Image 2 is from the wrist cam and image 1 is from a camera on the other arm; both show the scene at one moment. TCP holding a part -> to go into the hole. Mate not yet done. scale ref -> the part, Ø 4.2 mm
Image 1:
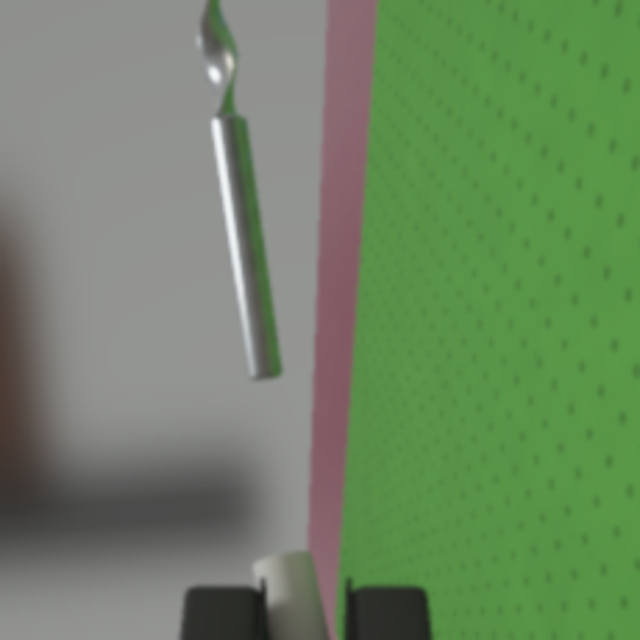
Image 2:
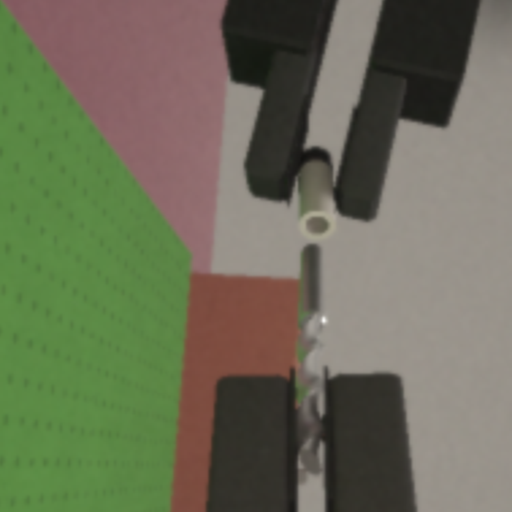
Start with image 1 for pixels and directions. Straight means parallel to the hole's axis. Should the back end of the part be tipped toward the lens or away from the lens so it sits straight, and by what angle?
Away from the lens, 18.8°
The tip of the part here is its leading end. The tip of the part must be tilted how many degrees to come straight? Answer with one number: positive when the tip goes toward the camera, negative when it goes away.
+18.8°
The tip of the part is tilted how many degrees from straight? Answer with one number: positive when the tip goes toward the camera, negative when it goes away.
-18.8°
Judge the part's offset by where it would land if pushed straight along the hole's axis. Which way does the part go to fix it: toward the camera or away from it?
Away from the camera, 9 mm.
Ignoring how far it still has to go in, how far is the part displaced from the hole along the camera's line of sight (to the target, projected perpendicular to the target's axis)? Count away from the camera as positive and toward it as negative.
-9 mm
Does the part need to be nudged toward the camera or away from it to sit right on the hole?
Away from it
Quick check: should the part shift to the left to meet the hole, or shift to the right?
It should shift to the left.
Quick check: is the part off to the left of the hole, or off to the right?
It's off to the right.
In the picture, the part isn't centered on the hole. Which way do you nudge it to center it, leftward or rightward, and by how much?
Leftward, 3 mm
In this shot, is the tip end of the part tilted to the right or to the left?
It's tilted to the left.
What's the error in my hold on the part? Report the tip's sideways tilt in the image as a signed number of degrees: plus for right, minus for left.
-3.8°
